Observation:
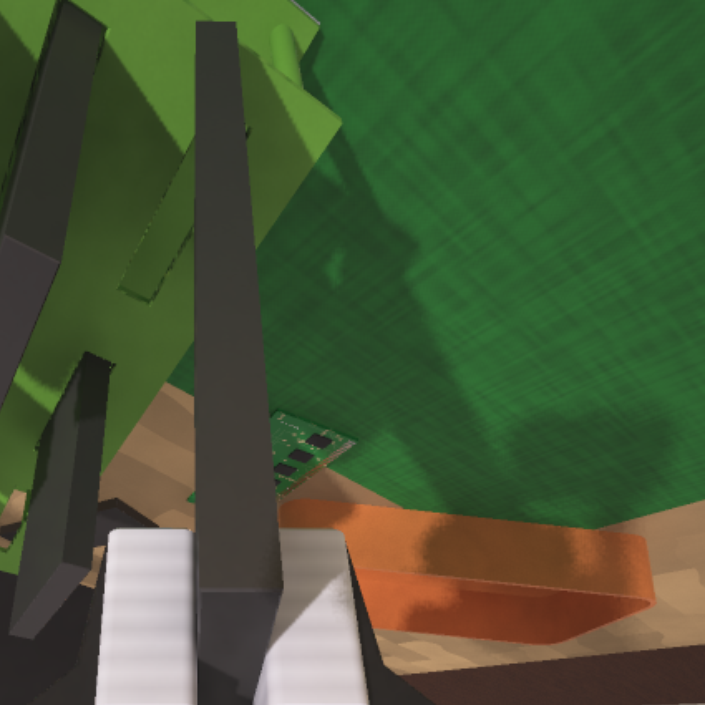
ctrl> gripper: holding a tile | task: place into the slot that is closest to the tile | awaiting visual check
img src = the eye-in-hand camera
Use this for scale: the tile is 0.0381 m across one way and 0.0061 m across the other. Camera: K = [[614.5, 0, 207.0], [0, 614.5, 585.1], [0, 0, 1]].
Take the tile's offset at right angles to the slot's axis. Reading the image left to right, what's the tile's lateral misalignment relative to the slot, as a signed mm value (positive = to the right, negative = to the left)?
+7 mm
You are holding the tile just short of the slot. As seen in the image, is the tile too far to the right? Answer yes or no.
Yes
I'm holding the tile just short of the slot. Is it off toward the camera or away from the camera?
It's off toward the camera.
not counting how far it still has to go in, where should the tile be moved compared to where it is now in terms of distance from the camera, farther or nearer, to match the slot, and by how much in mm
farther, 12 mm
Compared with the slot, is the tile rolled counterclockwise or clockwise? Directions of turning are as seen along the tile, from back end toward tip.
Counterclockwise
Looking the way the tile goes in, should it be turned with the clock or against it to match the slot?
With it
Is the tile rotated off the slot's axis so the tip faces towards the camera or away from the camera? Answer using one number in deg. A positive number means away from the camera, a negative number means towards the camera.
0
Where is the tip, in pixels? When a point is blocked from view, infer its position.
(211, 160)
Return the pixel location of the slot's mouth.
(176, 218)
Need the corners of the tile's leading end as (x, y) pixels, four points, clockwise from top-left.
(195, 20), (236, 21), (224, 263), (194, 262)
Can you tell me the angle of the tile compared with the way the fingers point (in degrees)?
0
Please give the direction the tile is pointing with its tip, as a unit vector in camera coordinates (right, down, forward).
[-0.01, -0.87, 0.49]
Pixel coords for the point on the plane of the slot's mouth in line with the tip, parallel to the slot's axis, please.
(211, 152)
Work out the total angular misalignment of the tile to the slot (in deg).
0
